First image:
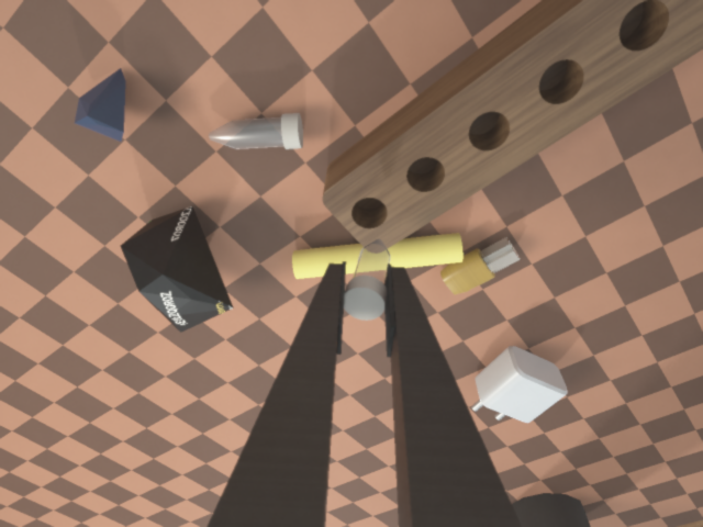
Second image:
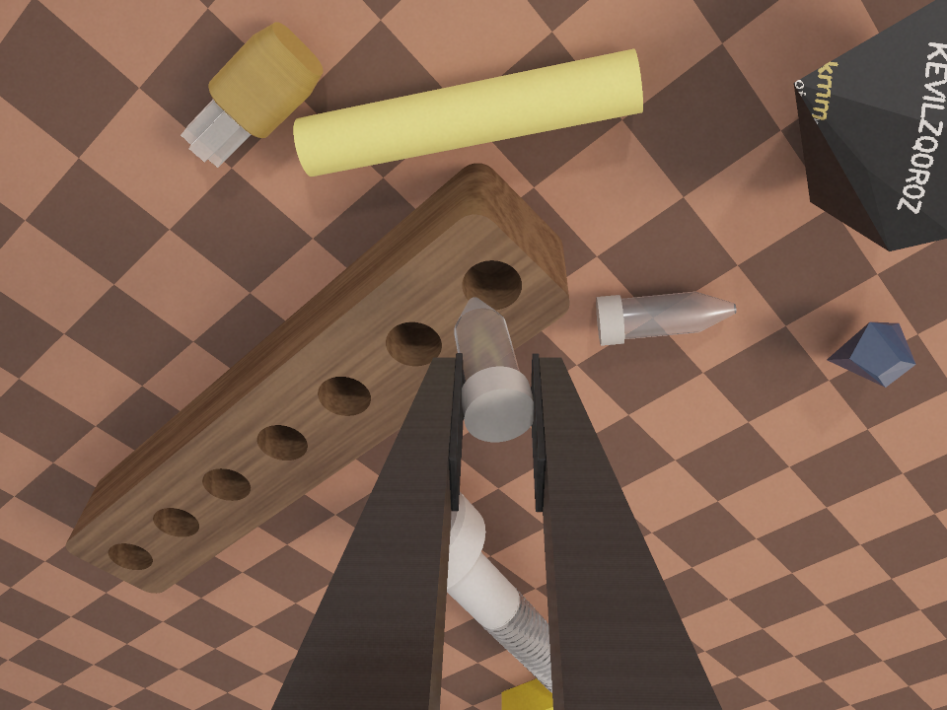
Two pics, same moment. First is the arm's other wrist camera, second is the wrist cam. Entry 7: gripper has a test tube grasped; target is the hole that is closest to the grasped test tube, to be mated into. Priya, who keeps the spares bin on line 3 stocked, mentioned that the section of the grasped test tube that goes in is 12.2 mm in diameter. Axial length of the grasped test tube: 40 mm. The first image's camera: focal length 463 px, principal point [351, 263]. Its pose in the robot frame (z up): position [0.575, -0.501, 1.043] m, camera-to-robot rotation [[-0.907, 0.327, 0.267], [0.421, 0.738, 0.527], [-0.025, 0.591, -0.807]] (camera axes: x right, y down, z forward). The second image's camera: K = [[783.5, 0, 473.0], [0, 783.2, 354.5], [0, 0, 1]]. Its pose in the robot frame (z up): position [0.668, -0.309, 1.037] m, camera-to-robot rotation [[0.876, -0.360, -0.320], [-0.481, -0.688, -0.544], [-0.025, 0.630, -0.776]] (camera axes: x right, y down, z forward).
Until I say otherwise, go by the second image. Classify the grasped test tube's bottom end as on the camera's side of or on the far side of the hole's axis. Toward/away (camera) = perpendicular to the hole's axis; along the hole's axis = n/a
camera's side
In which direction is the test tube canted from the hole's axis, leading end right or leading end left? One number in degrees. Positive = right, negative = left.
-9
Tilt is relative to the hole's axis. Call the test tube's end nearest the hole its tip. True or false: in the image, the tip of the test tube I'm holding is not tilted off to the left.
False
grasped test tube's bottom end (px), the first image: [378, 241]
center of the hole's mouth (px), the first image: [369, 213]
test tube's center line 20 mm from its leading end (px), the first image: [371, 270]
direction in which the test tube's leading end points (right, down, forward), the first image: [0.18, -0.57, 0.80]
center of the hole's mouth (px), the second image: [491, 285]
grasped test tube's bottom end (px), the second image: [474, 302]
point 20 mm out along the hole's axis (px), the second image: [491, 333]
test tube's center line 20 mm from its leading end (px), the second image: [486, 354]
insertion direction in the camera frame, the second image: [0.02, -0.63, 0.78]
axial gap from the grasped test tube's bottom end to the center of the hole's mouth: 14.3 mm
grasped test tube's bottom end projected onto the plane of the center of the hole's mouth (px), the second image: [475, 269]
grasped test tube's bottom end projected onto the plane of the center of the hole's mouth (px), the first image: [378, 223]
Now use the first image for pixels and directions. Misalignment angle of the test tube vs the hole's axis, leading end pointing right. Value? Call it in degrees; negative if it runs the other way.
9
